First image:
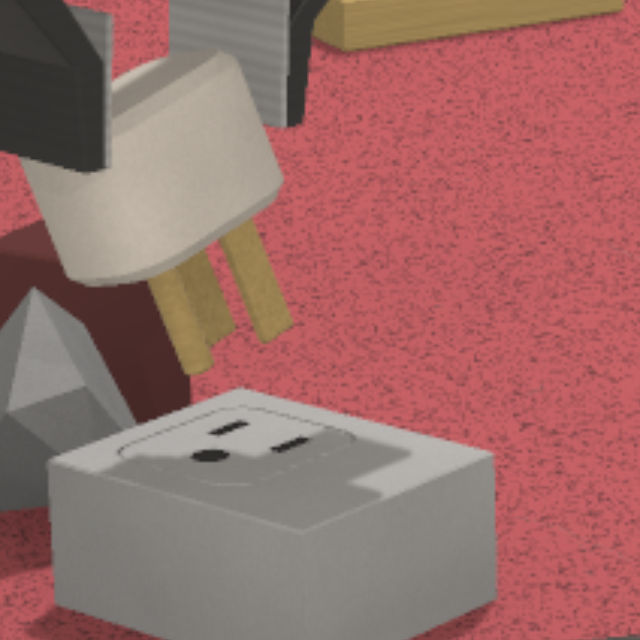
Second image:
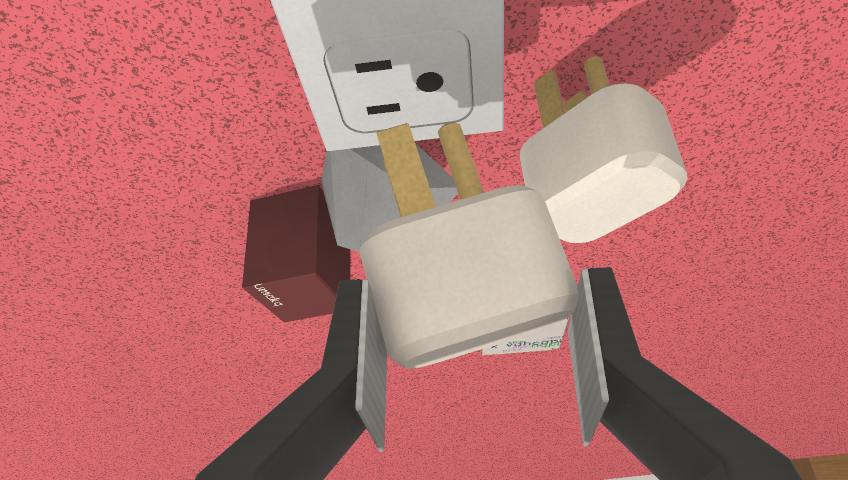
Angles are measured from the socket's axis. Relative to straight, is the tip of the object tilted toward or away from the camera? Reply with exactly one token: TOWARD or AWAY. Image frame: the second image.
TOWARD
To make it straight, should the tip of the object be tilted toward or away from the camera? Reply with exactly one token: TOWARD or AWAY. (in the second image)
AWAY
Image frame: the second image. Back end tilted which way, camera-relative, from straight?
Away from the camera.
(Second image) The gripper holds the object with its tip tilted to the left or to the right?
The tip is tilted to the left.
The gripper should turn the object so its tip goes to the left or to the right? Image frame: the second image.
So the tip goes to the right.
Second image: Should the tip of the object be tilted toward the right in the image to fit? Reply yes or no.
yes
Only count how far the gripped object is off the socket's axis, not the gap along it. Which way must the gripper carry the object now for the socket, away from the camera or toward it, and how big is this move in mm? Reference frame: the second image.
Away from the camera, 1.9 mm.
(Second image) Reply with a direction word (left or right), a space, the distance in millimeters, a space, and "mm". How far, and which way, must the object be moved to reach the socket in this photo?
left 2.9 mm
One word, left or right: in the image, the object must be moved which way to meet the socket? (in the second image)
left
